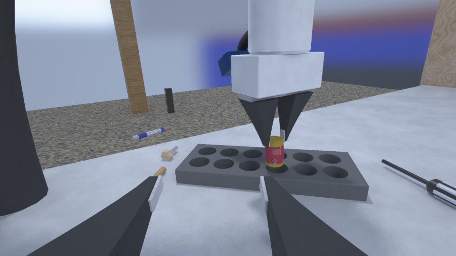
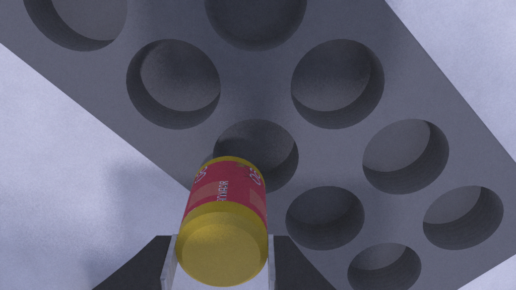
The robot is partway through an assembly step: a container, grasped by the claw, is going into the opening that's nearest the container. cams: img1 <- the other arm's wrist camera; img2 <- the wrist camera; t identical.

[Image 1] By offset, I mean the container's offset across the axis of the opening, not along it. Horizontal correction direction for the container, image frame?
right
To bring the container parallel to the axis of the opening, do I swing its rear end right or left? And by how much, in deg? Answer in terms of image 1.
right, 2 degrees
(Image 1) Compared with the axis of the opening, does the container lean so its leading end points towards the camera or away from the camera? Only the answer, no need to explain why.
towards
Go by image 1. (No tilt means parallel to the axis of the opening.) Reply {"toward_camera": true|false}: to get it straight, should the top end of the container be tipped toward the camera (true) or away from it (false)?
{"toward_camera": true}
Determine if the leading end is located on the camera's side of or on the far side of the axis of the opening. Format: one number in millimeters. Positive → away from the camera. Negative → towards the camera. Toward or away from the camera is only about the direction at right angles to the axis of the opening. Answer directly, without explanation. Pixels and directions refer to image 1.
-9.3
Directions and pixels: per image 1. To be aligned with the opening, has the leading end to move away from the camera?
yes
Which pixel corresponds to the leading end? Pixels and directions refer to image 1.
(274, 164)
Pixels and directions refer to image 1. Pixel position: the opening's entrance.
(276, 167)
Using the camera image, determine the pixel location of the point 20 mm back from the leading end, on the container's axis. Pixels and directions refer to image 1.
(274, 149)
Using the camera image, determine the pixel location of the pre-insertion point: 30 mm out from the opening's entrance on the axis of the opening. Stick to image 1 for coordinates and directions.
(277, 147)
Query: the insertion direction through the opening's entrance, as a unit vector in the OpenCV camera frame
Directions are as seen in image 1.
[0.04, 0.94, 0.33]
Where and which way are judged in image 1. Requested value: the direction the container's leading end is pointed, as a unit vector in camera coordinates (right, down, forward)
[0.06, 0.96, 0.29]
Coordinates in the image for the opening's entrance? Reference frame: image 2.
(255, 158)
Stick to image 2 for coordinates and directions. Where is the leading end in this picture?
(229, 185)
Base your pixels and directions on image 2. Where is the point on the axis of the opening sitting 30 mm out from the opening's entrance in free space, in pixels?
(255, 210)
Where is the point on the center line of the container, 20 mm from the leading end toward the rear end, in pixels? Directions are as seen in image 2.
(225, 220)
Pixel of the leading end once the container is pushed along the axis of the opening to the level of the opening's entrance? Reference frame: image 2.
(231, 170)
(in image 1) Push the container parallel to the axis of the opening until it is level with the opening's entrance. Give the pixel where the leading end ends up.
(274, 170)
